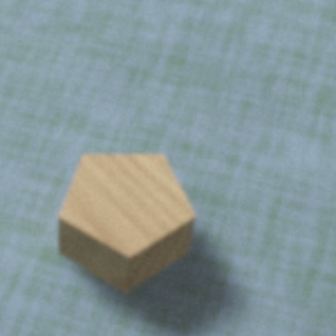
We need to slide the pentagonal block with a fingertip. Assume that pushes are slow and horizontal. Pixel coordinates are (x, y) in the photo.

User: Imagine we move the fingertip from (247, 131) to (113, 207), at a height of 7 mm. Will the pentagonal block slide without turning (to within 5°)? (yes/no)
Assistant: no

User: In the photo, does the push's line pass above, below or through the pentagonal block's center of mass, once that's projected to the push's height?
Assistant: Above it

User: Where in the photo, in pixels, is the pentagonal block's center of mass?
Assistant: (124, 217)
